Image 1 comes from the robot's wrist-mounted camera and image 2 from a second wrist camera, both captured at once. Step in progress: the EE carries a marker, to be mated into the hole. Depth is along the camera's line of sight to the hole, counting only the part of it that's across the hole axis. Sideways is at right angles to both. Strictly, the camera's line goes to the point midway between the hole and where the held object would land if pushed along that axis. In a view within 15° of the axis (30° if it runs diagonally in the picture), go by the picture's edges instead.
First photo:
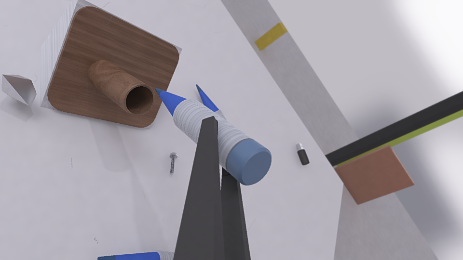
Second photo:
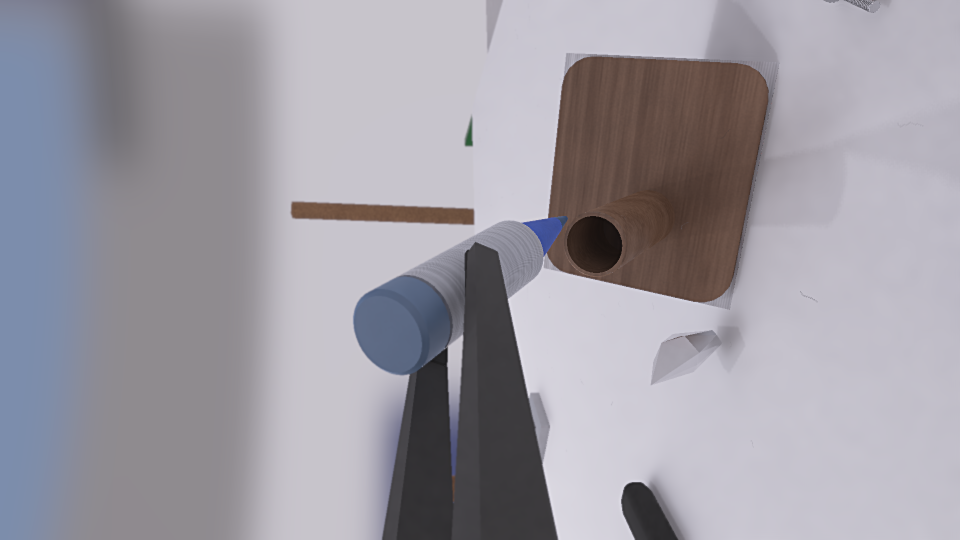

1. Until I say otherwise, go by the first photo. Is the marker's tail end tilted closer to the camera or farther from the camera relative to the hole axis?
Closer

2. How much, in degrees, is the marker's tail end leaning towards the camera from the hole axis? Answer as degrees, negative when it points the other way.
3

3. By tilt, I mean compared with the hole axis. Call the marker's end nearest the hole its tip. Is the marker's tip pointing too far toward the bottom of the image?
No

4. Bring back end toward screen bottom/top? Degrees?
Toward screen top, 4°

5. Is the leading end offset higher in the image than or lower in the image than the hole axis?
Higher

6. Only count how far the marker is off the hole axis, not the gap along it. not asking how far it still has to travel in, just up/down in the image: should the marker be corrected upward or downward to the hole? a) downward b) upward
a

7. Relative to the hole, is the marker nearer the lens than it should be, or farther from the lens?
Farther

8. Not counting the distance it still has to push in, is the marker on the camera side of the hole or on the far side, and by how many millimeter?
On the far side, 4.3 mm.
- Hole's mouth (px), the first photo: (139,100)
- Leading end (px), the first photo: (156,89)
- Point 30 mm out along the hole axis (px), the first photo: (166,118)
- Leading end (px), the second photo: (565,218)
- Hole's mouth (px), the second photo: (593,244)
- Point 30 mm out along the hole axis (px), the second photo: (553,265)
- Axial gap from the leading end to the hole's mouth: 1.7 mm
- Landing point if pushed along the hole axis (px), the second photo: (567,217)
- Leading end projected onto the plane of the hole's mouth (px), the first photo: (155,88)

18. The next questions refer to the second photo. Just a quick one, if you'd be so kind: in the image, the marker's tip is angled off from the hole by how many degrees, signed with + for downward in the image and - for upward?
-5°

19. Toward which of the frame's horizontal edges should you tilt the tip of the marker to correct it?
Toward the bottom edge
